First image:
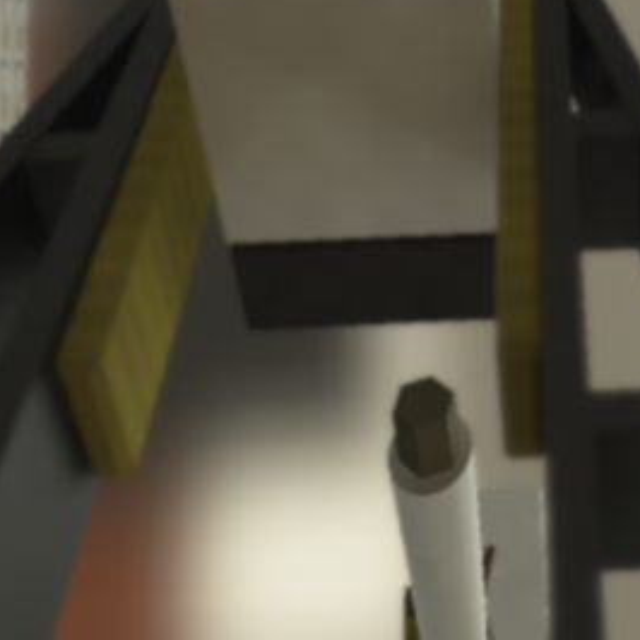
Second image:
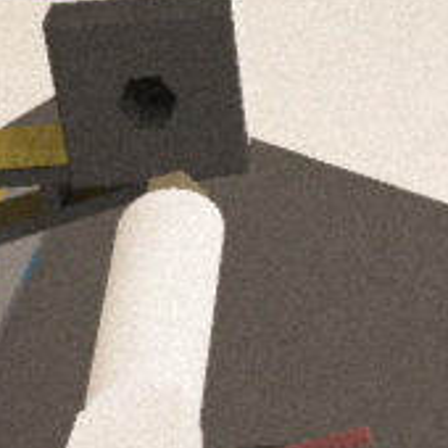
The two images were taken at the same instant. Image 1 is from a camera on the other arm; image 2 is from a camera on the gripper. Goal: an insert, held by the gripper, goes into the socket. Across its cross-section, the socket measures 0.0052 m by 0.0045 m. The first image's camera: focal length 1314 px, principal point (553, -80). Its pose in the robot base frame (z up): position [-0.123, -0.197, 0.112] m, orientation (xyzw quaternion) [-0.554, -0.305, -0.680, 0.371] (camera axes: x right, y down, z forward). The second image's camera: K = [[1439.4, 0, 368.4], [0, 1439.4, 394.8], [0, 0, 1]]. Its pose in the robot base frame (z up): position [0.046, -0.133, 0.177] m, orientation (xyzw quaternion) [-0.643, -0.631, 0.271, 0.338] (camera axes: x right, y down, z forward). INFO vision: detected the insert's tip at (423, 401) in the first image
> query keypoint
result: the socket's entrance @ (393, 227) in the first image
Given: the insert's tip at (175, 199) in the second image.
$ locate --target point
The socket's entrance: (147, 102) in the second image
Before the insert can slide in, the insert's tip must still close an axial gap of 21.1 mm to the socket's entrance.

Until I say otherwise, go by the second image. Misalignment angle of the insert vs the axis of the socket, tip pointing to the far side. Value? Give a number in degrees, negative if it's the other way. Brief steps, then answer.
If it were straight, the insert would be seen about 23° from end-on
It's seen about 23° from end-on
Its tail end leans 23 - 23 = 0°
So: 0
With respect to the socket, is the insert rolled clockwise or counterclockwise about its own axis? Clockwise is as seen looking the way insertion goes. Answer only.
counterclockwise
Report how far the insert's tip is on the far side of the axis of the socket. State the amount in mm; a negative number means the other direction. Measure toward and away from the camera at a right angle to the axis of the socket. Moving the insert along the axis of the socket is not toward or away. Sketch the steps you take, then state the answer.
The second image: tip at (175, 199), socket at (147, 102)
The first image: tip at (423, 401), socket at (393, 227)
Let g be the gap along the axis, d the offset away from the second image's camera, and s the offset to the right in the second image
s ≈ 3.3 mm
In the second image it looks 6.2 mm out along the axis: 0.34 g + 0.94 d - 0.04 s = 6.2
In the first image it looks 12.3 mm out along the axis: 0.7 g + 0.09 d - 0.71 s = 12.3
Solving: g = 21.0 mm, d = -0.9 mm
So: -0.9
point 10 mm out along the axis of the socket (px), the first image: (408, 337)
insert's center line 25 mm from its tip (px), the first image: (449, 598)
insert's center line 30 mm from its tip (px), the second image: (141, 417)
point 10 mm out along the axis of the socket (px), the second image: (138, 145)
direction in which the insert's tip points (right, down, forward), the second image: [-0.05, -0.51, 0.86]
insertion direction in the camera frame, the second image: [-0.06, -0.51, 0.86]
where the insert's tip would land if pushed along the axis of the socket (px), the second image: (188, 101)
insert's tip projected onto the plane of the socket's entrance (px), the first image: (394, 186)
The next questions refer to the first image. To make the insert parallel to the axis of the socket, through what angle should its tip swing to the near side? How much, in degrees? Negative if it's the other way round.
0
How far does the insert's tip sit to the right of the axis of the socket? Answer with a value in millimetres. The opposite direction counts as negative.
0.4
